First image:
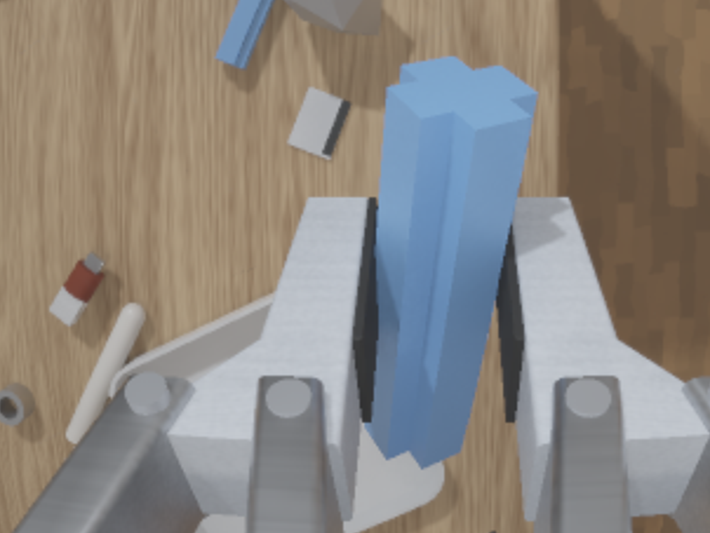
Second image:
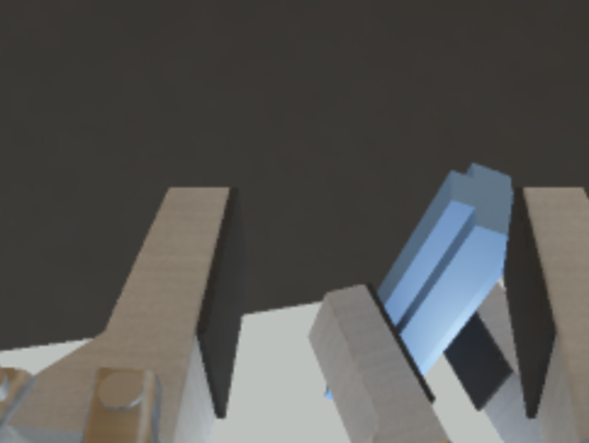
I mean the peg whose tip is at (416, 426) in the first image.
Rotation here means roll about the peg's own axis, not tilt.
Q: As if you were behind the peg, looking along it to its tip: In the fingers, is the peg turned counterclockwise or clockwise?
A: Counterclockwise

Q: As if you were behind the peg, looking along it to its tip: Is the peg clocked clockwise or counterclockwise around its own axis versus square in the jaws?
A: Counterclockwise

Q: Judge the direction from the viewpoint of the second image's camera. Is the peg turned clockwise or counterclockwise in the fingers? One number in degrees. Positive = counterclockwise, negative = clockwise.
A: -32

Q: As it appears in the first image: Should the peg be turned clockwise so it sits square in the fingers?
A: Yes
